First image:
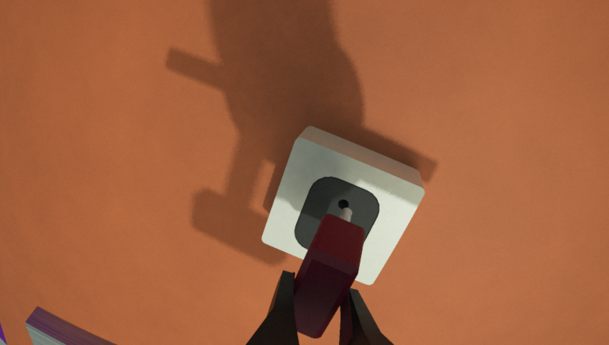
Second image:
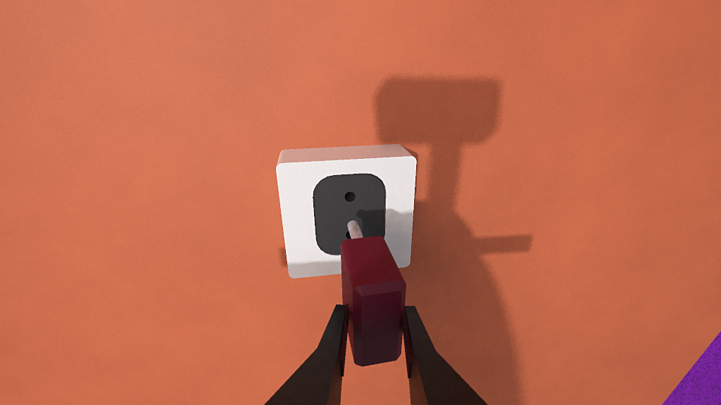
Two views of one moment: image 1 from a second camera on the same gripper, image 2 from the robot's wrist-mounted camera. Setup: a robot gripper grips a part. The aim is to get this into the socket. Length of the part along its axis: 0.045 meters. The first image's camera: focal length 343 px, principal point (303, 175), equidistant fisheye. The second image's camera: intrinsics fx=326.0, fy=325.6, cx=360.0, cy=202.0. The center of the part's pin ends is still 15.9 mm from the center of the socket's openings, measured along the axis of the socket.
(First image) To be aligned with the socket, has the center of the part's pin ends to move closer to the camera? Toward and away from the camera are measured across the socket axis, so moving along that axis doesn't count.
No

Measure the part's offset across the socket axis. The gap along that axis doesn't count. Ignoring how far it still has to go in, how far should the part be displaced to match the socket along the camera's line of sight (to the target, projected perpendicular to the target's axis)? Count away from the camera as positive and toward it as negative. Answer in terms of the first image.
+4.8 mm

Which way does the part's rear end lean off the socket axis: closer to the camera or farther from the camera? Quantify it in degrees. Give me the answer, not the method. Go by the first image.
2.8° closer

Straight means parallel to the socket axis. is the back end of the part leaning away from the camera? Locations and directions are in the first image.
no

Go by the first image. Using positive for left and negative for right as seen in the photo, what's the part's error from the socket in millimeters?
-1.9 mm

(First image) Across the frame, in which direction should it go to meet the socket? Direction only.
left
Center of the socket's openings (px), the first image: (335, 221)
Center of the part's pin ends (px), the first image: (337, 231)
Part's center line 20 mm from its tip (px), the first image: (328, 257)
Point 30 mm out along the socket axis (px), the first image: (324, 260)
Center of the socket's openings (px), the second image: (350, 216)
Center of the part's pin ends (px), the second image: (352, 244)
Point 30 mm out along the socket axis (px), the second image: (360, 252)
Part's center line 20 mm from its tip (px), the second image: (362, 275)
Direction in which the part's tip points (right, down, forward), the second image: [-0.20, -0.44, 0.88]
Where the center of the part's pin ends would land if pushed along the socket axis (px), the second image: (348, 226)
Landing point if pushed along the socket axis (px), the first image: (342, 213)
